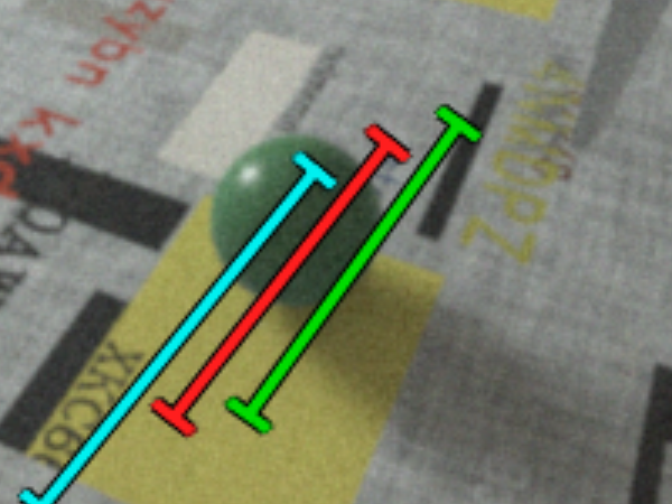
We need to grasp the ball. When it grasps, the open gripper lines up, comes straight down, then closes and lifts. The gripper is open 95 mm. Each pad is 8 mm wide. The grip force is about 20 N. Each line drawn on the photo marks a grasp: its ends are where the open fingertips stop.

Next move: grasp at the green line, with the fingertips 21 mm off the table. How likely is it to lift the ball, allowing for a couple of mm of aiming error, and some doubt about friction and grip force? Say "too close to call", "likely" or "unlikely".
unlikely
